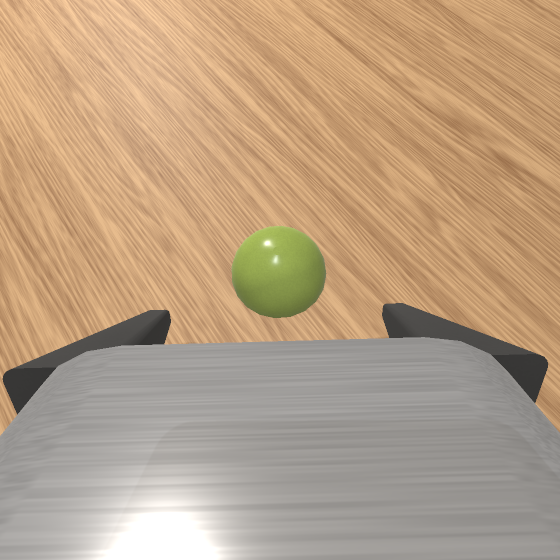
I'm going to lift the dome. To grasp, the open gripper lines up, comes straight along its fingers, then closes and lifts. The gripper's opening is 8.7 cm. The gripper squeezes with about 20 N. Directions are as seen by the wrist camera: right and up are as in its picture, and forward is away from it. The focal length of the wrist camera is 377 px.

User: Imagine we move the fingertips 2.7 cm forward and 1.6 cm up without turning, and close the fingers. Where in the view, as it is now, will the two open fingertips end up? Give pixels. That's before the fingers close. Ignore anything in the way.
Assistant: (186, 277) and (366, 272)

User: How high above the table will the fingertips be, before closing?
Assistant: 1.9 cm

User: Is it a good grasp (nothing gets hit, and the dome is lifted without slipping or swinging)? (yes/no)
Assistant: no

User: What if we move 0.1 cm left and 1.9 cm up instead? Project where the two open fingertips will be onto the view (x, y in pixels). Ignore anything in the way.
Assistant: (167, 270) and (379, 264)

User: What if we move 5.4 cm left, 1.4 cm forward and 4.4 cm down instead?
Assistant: (58, 412) and (252, 407)

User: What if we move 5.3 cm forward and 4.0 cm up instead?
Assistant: (198, 234) and (356, 229)
